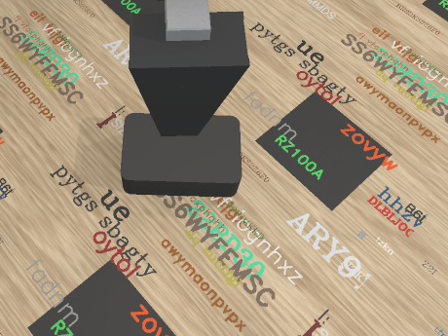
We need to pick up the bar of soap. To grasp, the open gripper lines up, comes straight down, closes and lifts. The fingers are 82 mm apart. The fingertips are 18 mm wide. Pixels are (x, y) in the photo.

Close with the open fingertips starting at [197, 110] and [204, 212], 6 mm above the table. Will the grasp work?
Yes
